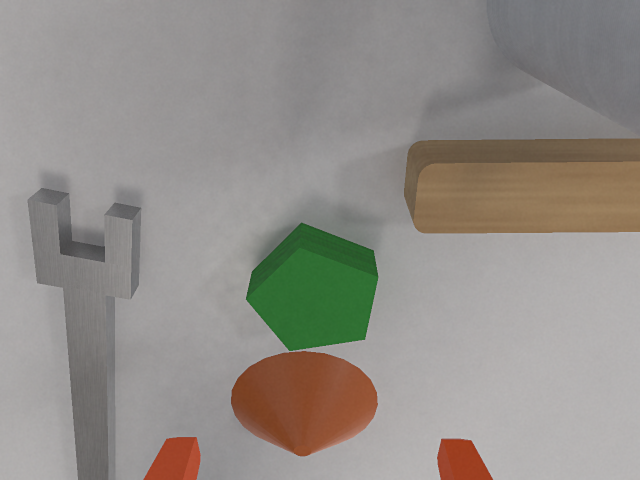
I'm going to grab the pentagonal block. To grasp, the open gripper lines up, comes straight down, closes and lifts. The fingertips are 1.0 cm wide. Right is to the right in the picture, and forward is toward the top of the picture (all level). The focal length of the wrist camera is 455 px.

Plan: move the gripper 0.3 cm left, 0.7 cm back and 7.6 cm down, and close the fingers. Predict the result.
It's held firmly, and lifts cleanly.

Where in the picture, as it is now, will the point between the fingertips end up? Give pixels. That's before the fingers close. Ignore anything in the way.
[311, 293]

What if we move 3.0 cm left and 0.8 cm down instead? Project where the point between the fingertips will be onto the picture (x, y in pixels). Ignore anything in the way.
[214, 422]

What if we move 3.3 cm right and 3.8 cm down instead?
[416, 347]

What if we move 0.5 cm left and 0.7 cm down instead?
[300, 423]
